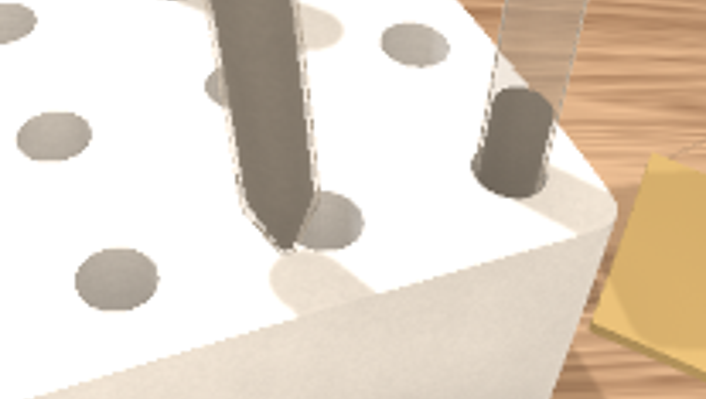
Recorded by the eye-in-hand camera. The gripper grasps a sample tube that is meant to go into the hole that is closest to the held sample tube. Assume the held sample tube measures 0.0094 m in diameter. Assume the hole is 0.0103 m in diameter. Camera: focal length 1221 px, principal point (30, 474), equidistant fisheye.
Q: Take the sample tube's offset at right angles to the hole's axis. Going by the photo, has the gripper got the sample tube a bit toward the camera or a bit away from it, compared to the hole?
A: A bit toward the camera, 7.3 mm.
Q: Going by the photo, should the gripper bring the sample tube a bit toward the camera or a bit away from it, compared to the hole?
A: A bit away from the camera, 7.3 mm.
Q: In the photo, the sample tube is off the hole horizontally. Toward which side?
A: The left side
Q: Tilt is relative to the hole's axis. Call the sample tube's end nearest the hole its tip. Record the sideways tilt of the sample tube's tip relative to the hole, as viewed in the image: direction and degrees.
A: Right, 7.1°
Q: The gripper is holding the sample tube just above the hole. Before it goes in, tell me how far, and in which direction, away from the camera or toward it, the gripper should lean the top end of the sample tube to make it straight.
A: 2.1 degrees, toward the camera
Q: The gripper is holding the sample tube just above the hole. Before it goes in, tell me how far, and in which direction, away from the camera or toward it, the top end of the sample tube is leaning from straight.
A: 2.1 degrees, away from the camera
